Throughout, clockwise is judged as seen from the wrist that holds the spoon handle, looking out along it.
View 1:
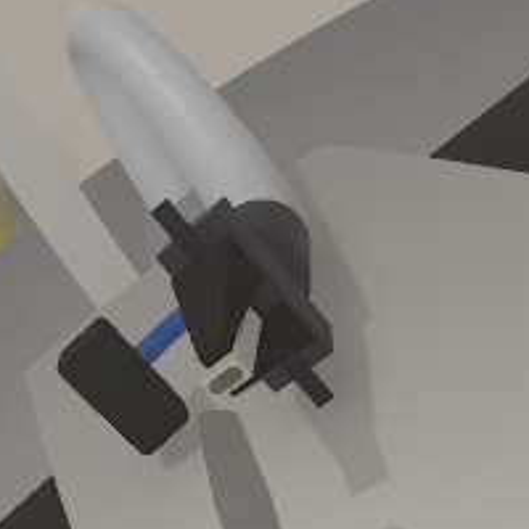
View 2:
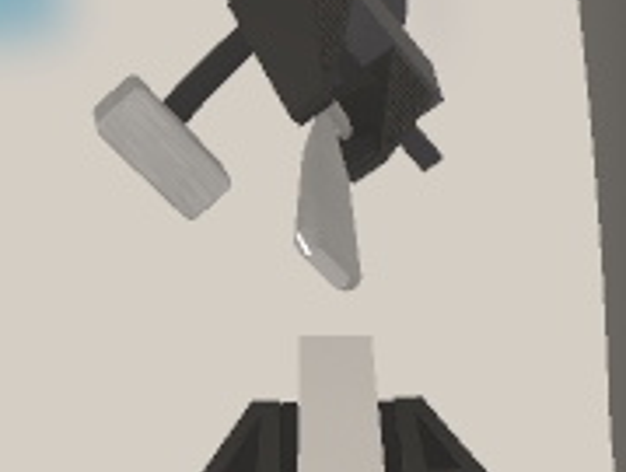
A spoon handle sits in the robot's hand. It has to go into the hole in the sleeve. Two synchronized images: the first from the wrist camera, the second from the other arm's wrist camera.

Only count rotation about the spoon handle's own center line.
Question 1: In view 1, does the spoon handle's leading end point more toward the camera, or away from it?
away
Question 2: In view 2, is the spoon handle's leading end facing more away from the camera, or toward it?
toward
